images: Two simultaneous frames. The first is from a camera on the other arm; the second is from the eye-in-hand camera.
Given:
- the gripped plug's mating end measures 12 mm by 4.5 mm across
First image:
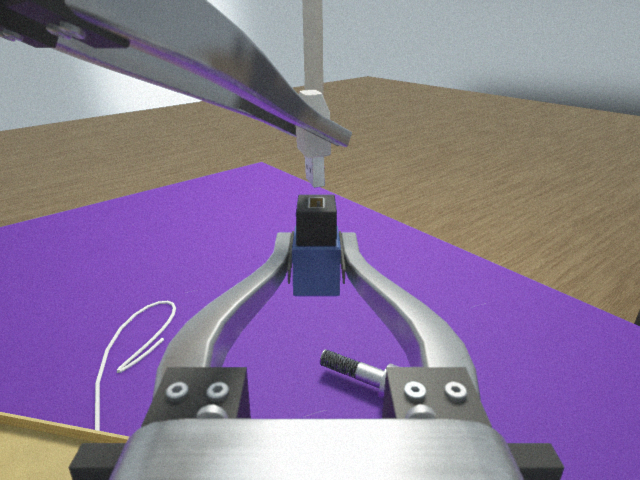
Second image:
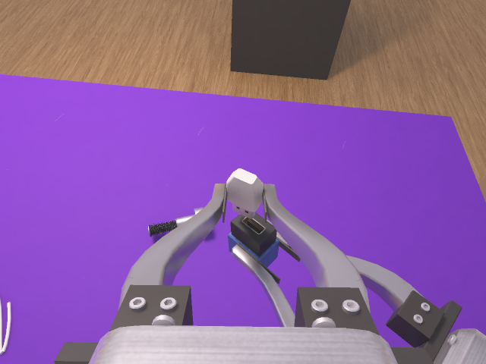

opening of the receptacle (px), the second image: (253, 224)
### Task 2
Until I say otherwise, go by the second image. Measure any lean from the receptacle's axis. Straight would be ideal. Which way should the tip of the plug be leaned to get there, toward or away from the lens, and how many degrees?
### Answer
Toward the lens, 5°
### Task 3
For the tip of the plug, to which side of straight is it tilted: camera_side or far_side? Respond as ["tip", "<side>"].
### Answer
["tip", "far_side"]
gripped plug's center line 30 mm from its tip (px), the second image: (245, 179)
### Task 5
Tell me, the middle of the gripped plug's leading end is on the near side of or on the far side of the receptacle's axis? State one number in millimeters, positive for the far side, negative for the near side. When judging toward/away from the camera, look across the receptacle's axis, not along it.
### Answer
4
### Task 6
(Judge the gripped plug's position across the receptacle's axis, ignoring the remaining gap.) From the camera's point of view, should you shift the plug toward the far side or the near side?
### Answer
The near side
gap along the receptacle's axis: 6 mm
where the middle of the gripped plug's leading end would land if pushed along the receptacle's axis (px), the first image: (315, 197)
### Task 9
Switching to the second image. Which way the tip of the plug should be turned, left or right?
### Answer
It should be turned to the right.
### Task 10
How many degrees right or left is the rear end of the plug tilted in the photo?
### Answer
2° right.
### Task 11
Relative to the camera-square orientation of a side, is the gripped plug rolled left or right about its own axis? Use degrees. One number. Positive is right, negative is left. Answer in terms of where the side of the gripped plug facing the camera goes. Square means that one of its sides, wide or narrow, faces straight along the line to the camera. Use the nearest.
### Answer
-27
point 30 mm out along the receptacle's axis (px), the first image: (316, 120)
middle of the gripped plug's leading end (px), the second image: (244, 212)
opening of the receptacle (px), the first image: (316, 202)
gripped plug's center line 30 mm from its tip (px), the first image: (311, 101)
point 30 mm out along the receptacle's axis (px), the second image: (254, 190)
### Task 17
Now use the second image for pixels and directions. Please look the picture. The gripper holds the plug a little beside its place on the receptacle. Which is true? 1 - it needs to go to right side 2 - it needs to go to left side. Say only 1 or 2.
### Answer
1
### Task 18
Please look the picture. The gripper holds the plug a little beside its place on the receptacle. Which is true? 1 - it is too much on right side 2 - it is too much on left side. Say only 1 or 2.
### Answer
2
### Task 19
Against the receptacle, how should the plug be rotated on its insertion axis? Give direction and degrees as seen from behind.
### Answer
Clockwise 15°
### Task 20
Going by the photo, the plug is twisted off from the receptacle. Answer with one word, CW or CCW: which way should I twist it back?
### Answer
CW
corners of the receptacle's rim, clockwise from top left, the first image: (310, 197), (322, 197), (323, 207), (309, 207)
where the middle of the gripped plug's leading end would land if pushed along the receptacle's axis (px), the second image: (244, 218)
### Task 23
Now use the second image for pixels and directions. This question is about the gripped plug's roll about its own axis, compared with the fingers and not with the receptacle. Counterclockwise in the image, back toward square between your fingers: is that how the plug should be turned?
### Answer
Yes
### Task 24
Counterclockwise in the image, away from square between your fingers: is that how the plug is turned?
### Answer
No
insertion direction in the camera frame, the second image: [0.02, 0.66, 0.75]
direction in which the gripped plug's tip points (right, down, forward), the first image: [0.05, 0.89, 0.45]
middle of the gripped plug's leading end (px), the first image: (315, 182)
